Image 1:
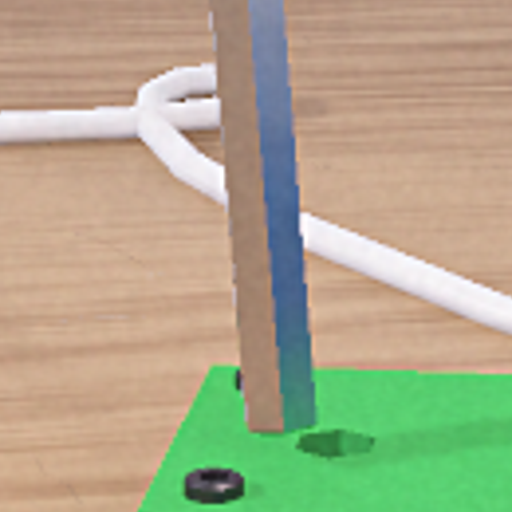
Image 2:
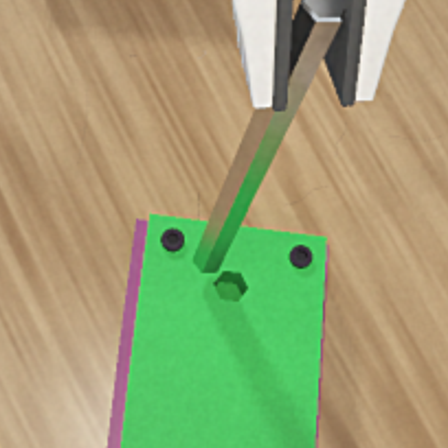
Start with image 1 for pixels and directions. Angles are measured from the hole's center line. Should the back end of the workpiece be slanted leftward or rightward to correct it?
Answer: It should be slanted rightward.
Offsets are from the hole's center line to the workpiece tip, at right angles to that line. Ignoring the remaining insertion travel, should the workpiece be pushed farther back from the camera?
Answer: Yes.
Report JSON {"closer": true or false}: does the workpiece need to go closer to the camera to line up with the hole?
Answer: {"closer": false}
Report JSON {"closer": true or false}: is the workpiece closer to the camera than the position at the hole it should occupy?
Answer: {"closer": true}
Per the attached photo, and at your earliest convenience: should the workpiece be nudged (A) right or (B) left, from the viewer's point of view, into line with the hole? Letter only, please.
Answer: A
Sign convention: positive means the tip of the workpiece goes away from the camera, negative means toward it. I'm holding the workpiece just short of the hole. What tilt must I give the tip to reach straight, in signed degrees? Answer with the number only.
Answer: 4
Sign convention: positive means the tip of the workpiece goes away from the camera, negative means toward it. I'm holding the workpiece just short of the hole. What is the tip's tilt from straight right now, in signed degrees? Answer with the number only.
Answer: -4
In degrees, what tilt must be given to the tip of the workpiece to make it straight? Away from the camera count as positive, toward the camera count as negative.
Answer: +4°
